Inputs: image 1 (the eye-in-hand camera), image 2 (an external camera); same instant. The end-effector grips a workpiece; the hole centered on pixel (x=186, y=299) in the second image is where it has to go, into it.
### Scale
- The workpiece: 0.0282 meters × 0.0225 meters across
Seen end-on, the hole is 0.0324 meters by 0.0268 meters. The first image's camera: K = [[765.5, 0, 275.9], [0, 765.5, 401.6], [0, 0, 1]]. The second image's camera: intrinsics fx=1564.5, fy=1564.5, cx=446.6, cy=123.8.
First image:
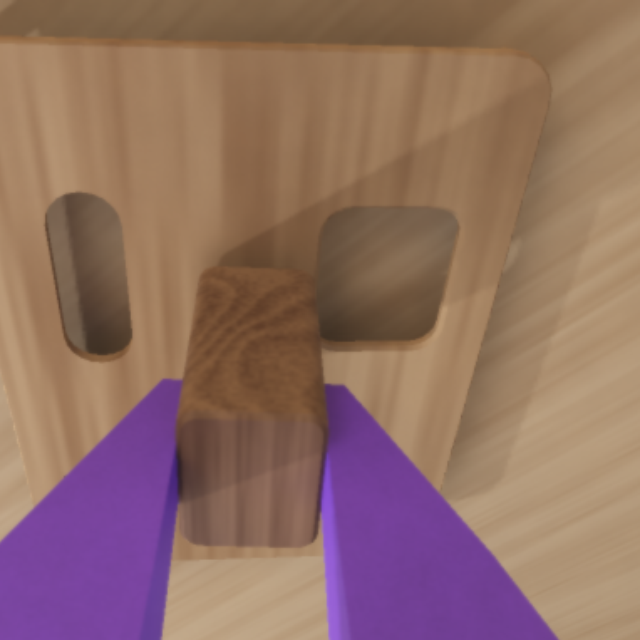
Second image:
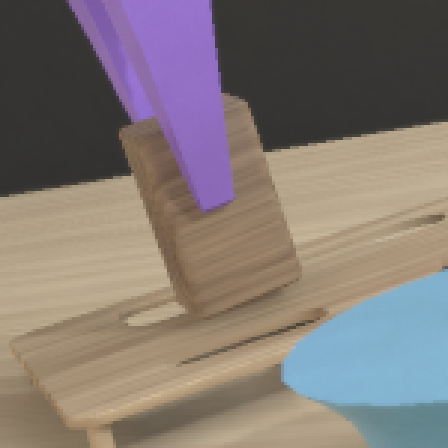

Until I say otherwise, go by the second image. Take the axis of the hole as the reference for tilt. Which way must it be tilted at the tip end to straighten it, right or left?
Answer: left

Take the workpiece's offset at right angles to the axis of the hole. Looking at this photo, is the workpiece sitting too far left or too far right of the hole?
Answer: It's sitting too far right.

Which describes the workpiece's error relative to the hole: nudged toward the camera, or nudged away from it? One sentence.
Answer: It's nudged toward the camera.

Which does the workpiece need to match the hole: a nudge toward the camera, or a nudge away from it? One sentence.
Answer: It needs a nudge away from the camera.

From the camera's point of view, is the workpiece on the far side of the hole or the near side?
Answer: The near side

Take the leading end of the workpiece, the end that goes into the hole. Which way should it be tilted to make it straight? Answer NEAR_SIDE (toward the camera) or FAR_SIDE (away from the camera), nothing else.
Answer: NEAR_SIDE

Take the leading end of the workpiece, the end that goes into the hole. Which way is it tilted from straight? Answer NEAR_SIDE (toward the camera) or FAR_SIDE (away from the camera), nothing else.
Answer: FAR_SIDE
